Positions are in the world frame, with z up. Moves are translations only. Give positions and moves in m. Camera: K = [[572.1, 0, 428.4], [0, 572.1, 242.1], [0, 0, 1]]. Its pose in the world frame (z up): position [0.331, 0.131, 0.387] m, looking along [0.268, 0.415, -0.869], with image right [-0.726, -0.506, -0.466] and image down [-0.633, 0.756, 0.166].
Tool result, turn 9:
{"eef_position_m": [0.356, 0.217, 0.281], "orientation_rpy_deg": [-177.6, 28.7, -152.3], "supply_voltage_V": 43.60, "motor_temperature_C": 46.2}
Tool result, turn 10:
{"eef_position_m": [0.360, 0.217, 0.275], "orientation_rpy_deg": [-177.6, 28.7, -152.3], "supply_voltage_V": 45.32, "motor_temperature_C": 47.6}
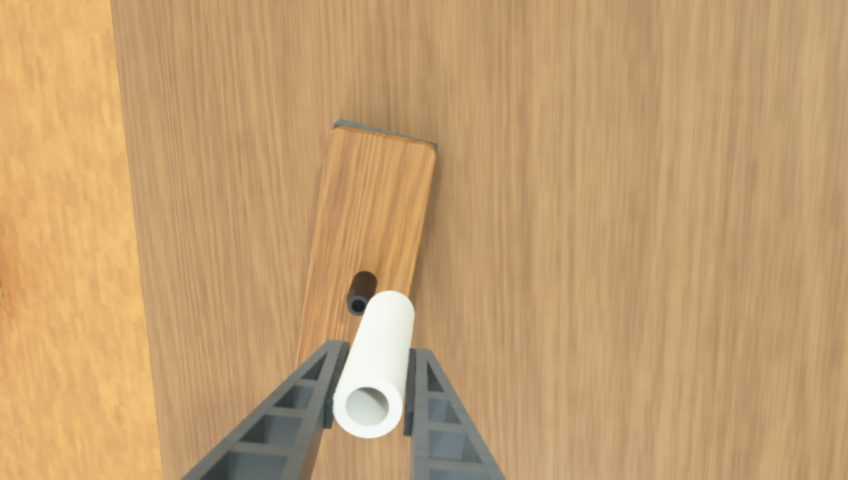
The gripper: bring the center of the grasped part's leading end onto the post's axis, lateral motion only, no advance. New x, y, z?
[0.367, 0.223, 0.280]

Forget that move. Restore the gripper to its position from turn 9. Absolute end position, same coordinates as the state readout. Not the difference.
[0.356, 0.217, 0.281]

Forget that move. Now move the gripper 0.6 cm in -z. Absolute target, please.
[0.360, 0.217, 0.269]
